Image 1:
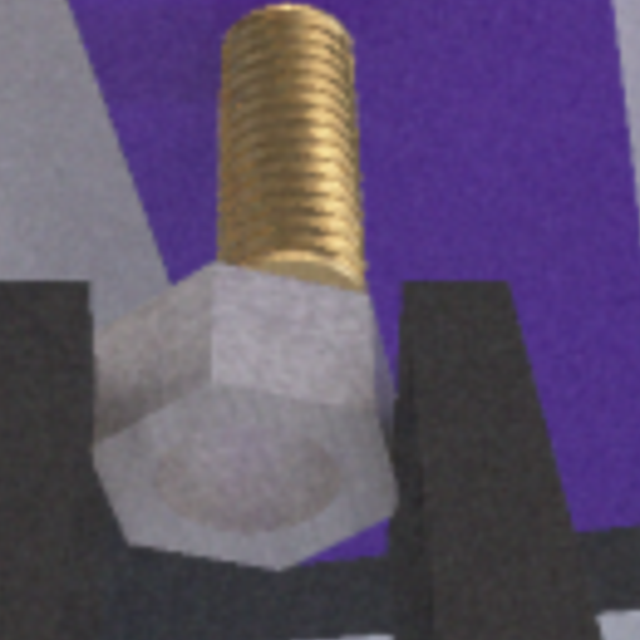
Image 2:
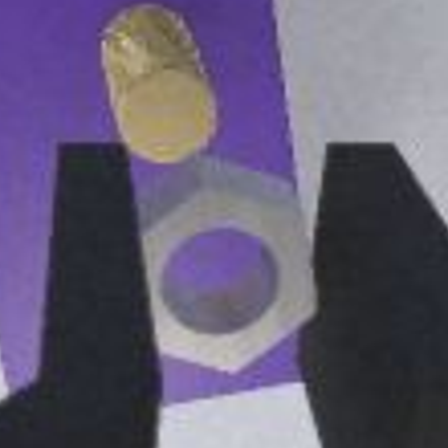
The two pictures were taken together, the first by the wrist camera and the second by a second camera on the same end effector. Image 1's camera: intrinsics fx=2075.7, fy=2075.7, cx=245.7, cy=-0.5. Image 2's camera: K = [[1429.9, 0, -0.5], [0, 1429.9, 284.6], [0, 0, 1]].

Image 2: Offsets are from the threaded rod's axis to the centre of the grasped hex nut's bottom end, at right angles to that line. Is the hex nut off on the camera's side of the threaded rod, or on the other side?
the other side

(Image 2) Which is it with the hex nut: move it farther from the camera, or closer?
Move it closer to the camera, 7.0 mm.

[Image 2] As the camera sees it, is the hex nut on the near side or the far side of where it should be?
the far side
